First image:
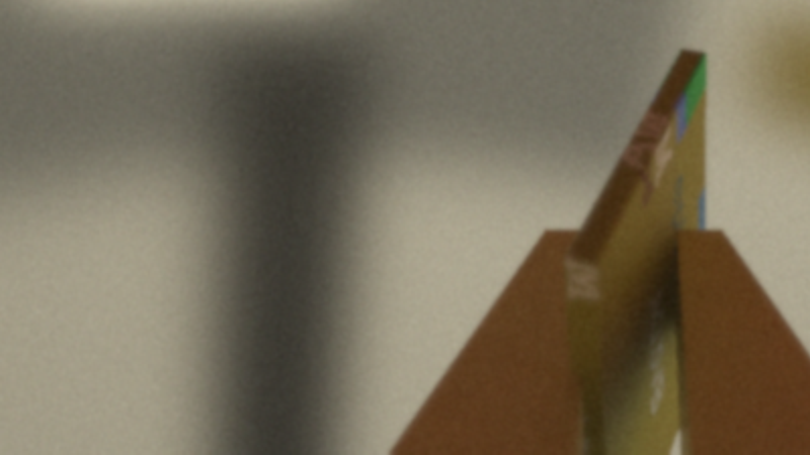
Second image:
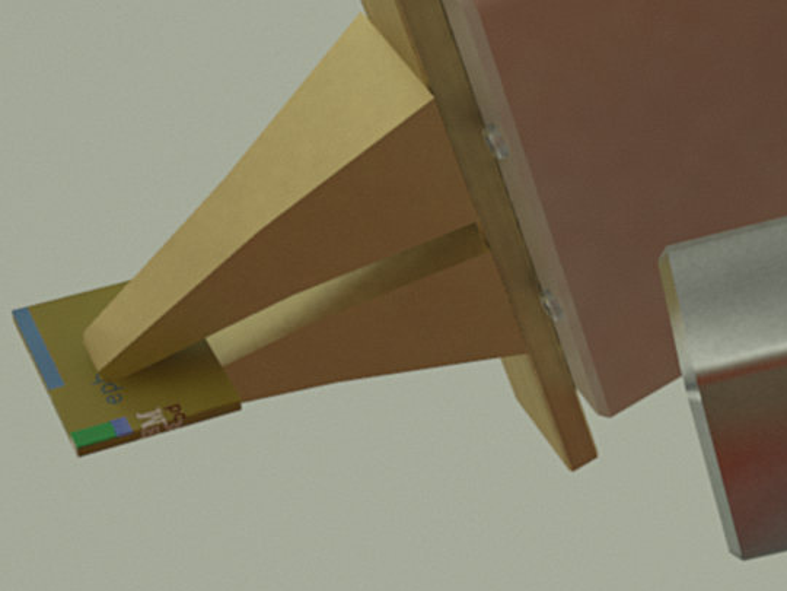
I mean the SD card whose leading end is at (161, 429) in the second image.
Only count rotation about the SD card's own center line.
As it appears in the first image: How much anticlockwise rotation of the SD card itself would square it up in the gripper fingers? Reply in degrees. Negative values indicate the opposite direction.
19
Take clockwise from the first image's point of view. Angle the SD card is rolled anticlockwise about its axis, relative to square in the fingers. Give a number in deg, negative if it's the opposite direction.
-19
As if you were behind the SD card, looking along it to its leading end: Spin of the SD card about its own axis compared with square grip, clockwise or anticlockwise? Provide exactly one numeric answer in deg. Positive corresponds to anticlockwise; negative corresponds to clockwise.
19
